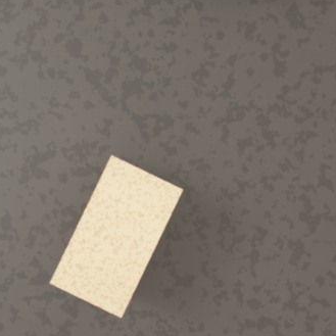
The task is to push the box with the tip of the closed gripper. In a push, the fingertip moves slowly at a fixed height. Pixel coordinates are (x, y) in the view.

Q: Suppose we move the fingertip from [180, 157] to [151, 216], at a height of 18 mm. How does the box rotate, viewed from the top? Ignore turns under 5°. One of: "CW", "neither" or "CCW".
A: CW
